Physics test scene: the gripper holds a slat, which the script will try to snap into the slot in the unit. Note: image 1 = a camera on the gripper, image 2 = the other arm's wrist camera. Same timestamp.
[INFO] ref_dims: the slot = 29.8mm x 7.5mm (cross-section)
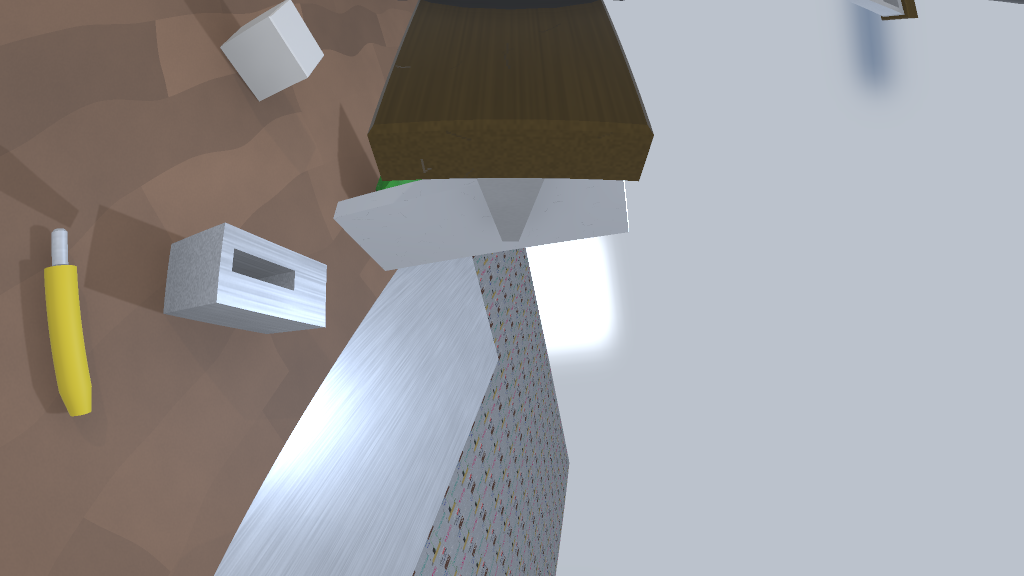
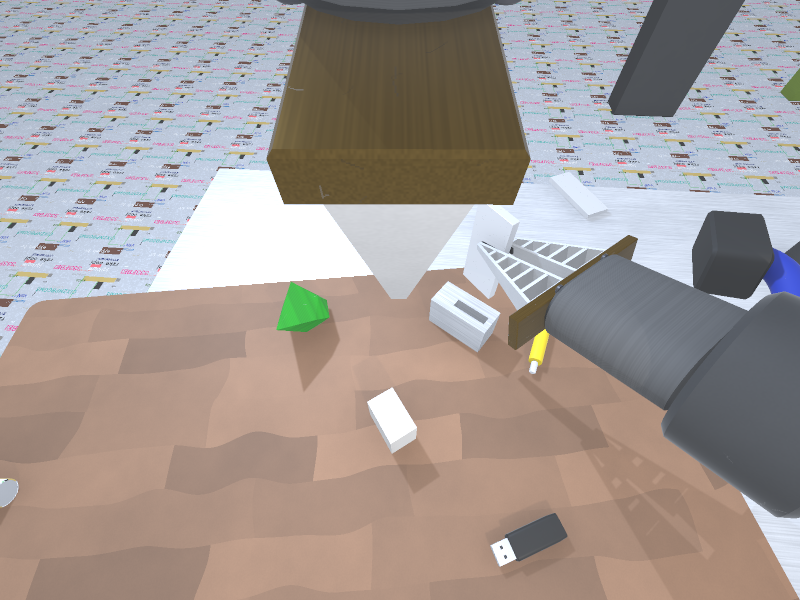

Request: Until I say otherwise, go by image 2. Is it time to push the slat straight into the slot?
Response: No. Turn the slat 16° counterclockwise, as seen from its tail end. Move the slat 3.0 mm farther from the camera. Then guide it straight in.
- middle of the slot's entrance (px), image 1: [265, 270]
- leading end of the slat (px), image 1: [362, 238]
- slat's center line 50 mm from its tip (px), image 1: [533, 204]
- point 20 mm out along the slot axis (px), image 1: [308, 261]
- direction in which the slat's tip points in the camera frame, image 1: [-0.96, 0.13, 0.24]
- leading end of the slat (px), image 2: [478, 284]
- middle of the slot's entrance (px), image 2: [470, 311]
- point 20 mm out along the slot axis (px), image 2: [474, 298]
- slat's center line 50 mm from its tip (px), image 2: [491, 237]
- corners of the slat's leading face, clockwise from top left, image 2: [462, 274], [468, 271], [494, 295], [488, 299]
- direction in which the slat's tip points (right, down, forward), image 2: [0.01, 0.56, 0.83]
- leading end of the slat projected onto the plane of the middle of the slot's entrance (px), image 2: [469, 314]
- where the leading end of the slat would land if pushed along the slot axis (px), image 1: [264, 262]
